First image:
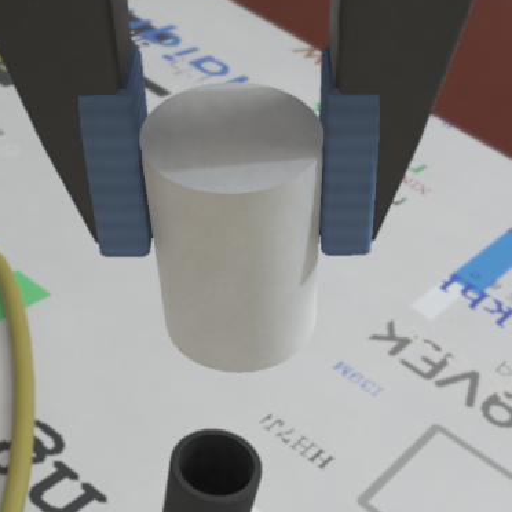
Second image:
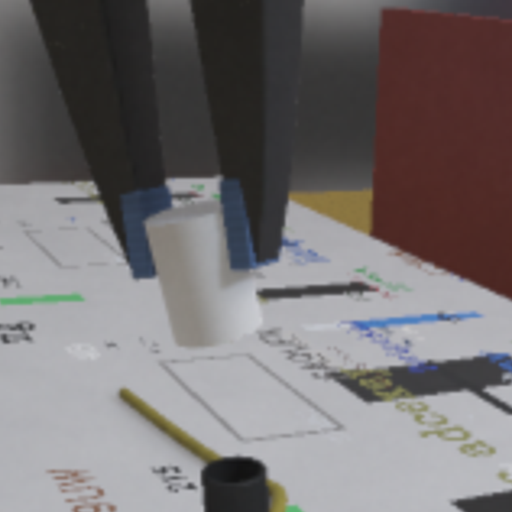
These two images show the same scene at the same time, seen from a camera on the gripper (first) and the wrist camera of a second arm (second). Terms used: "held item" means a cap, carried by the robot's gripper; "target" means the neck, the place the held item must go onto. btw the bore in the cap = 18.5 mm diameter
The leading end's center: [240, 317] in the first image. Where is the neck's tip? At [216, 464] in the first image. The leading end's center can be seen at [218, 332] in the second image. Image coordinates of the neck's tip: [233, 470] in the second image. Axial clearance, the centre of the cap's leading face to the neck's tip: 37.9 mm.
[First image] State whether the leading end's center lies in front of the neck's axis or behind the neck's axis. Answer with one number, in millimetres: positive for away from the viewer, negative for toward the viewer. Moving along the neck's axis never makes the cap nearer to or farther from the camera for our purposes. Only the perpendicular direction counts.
-0.5
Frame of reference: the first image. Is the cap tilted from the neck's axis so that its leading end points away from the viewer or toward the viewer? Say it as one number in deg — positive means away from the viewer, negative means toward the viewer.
2
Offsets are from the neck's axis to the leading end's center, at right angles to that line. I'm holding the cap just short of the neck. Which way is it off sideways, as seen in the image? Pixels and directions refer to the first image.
Left.
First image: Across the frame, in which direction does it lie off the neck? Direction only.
left
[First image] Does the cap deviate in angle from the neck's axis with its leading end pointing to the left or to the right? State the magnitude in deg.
10 degrees right
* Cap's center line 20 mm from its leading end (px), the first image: [235, 208]
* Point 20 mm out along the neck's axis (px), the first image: [232, 393]
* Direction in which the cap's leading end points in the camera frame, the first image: [-0.01, 0.58, 0.82]
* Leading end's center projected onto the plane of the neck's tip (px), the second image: [228, 469]
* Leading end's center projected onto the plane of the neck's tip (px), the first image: [209, 465]
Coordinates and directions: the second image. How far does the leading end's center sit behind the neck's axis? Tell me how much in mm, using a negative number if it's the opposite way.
0.3
